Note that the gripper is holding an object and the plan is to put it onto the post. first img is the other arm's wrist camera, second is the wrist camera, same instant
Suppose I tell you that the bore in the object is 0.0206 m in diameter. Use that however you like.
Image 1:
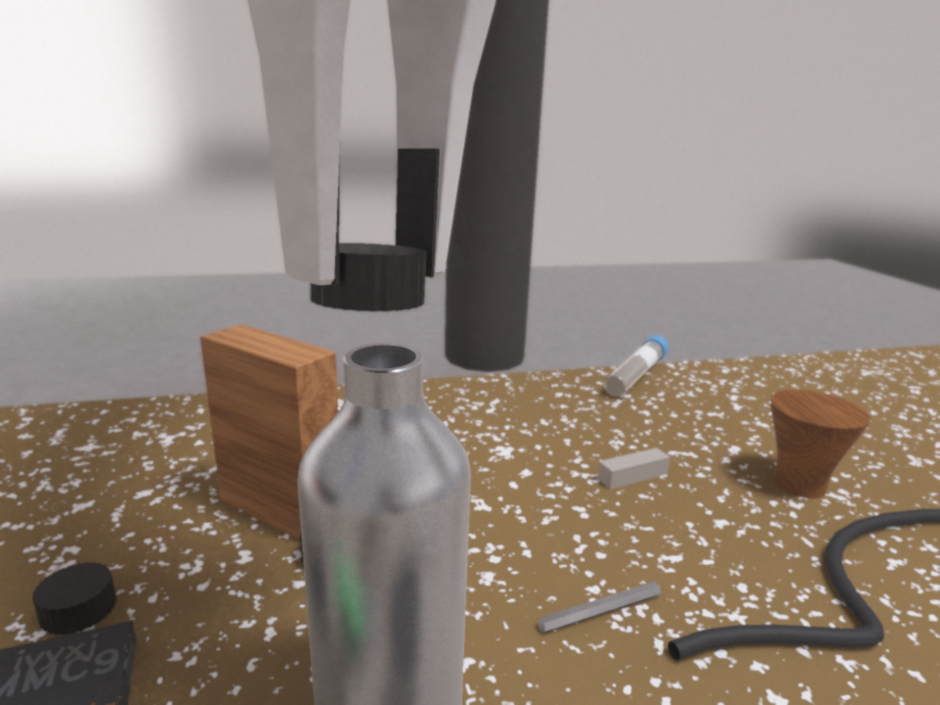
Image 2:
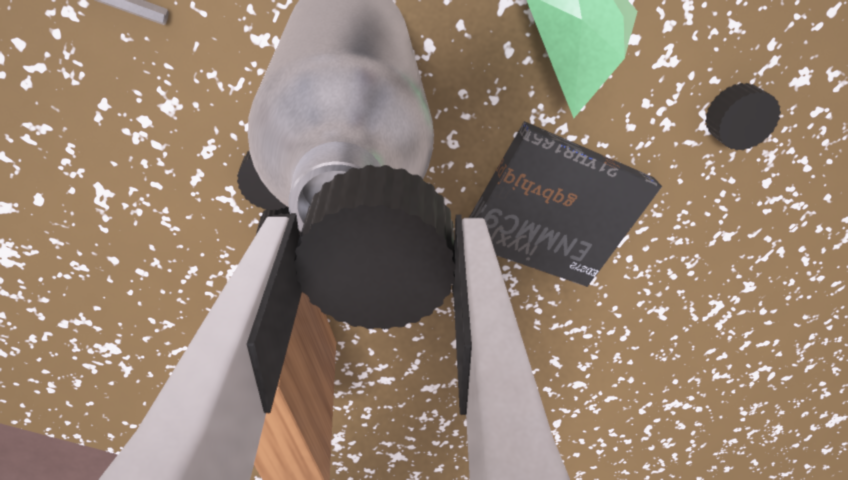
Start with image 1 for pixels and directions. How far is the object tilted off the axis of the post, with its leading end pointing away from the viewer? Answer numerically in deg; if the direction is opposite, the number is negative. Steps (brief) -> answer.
If it were straight, the object would be seen about 74° from end-on
It's seen about 80° from end-on
Its tail end leans 80 - 74 = 6° away from the viewer, so its leading end points toward the viewer
=> -6
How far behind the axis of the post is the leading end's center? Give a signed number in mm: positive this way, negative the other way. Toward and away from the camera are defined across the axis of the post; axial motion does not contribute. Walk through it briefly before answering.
Image 1: leading end at (367, 300), post at (383, 356)
Image 2: leading end at (380, 229), post at (338, 207)
Let g be the gap along the axis, d the offset away from image 1's camera, and s the offset to the right in image 1
s ≈ -3.3 mm
In image 1 it looks 12.3 mm out along the axis: 0.93 g + 0.36 d = 12.3
In image 2 it looks 3.2 mm out along the axis: 0.5 g + 0.75 d - 0.44 s = 3.2
Solving: g = 16.6 mm, d = -8.7 mm
=> -8.7
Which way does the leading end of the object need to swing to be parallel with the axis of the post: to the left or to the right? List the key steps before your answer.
Leading end at (367, 300)
10 mm back along its center line: (368, 255)
If it were straight, that would be at (366, 256)
The difference has a component of 2.0 px to the right
At about 4.68 px/mm, that's 2.0 / 4.68 = 0.4 mm
Its tail end leans asin(0.4 / 10) = 2° that way, so its leading end points to the left
=> Right
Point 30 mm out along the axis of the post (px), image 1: (381, 233)
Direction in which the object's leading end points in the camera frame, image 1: [-0.06, 0.97, 0.26]
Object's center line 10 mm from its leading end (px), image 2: (375, 266)
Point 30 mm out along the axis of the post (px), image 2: (332, 304)
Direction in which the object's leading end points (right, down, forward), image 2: [0.01, -0.59, 0.80]
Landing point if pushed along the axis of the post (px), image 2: (377, 183)
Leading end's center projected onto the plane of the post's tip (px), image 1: (369, 370)
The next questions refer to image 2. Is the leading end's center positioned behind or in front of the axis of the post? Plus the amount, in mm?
5.3 mm in front
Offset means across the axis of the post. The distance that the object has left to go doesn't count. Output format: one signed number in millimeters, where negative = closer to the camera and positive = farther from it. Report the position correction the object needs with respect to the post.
5.3
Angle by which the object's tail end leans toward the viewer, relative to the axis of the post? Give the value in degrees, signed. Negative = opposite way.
-4
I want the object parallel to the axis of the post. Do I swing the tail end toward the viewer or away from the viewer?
Toward
